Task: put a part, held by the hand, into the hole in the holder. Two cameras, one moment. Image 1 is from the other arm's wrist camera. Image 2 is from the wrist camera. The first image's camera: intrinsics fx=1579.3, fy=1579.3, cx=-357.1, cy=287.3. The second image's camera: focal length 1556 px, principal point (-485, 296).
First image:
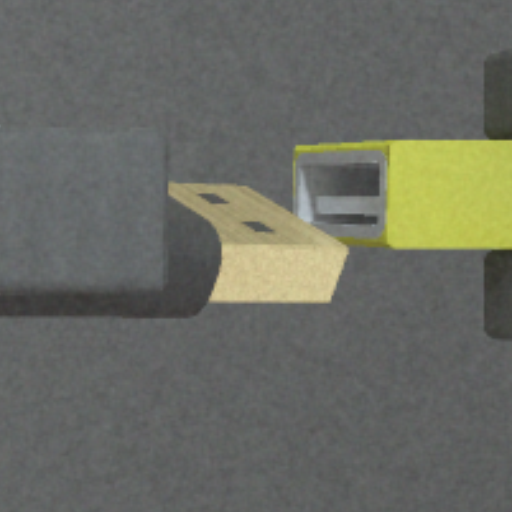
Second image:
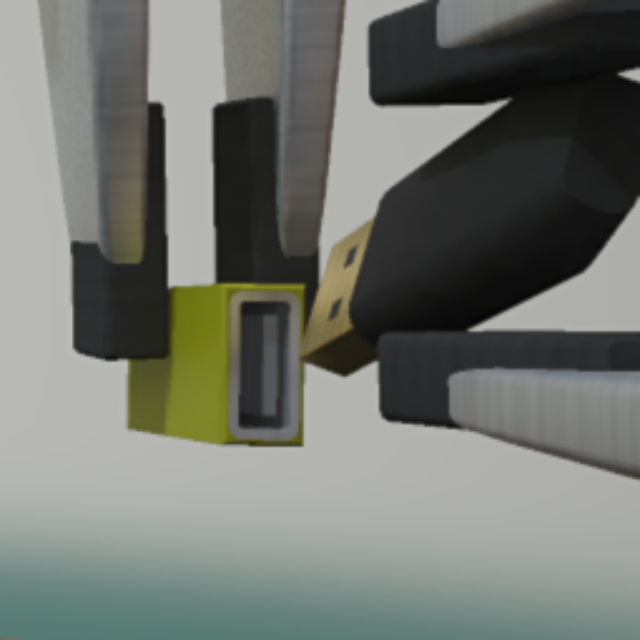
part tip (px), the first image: (287, 242)
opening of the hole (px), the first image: (337, 194)
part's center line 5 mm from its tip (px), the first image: (233, 240)
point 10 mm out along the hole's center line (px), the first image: (214, 194)
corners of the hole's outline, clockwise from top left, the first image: (300, 164), (380, 162), (378, 226), (298, 222)
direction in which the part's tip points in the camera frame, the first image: [0.94, 0.01, 0.35]
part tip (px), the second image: (338, 311)
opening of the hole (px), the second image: (264, 365)
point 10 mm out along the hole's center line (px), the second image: (316, 368)
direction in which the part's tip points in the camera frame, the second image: [0.04, 0.30, 0.95]
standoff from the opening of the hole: 6.6 mm
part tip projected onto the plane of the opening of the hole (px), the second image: (303, 311)
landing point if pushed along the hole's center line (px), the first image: (371, 242)

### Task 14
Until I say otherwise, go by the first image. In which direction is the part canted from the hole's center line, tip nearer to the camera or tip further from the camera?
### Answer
further

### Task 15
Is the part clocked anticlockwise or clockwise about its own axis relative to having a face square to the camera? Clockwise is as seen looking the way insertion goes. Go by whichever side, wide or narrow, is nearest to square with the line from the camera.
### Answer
clockwise

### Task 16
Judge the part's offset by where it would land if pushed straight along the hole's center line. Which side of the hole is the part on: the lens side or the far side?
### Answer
the lens side

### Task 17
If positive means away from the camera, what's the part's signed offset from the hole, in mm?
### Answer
-5.1 mm

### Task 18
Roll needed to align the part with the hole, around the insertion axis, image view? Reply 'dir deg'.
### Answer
ccw 22

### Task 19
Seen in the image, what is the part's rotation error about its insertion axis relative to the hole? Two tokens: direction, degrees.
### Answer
clockwise 22

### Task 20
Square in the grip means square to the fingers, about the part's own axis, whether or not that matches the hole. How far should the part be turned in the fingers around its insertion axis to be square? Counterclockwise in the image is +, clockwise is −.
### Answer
24°

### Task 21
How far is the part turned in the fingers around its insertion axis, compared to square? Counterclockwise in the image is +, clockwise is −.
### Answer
-24°

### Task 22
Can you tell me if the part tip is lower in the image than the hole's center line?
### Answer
yes
